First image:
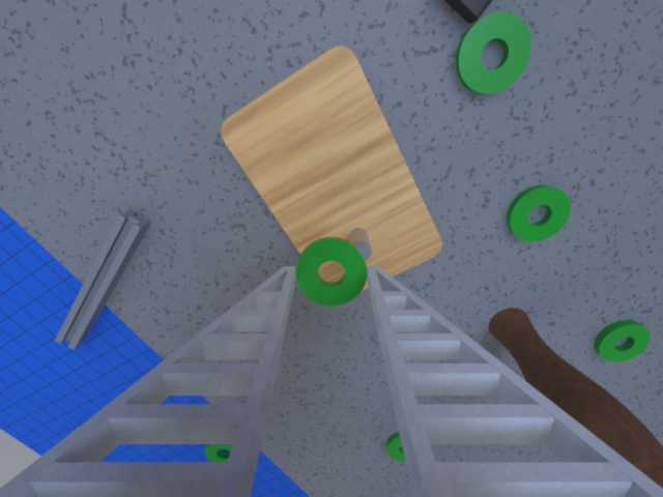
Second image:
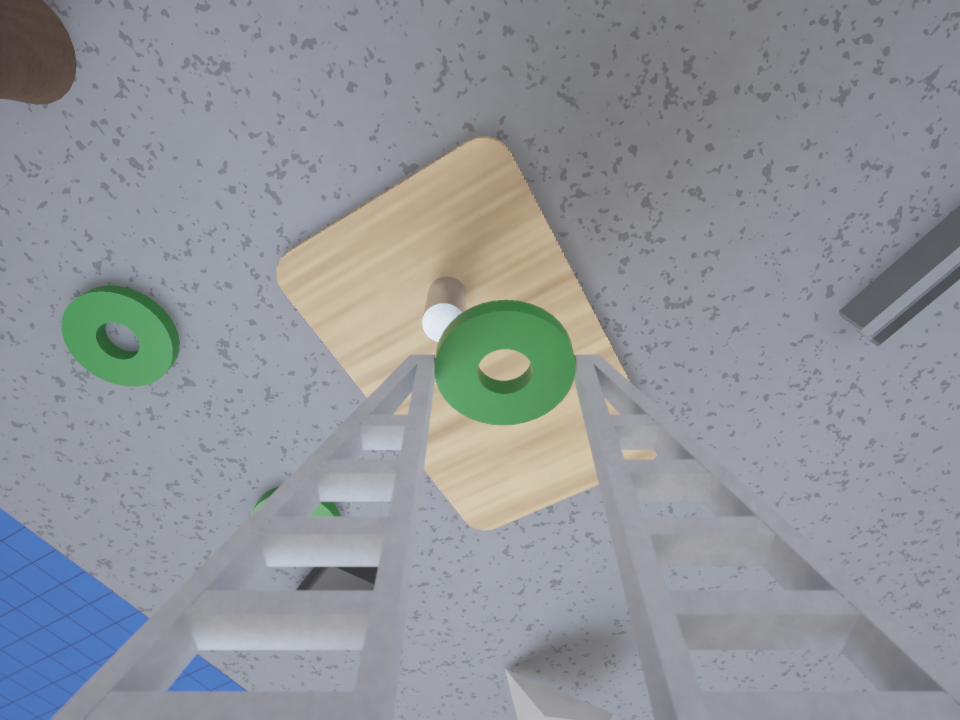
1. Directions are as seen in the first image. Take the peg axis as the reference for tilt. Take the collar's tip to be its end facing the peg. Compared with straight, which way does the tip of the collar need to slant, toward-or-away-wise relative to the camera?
Toward the camera
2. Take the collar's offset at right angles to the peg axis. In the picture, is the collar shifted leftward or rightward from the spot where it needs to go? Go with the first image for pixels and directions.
It's shifted leftward.
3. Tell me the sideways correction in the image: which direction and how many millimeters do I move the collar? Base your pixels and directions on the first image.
Right, 12 mm
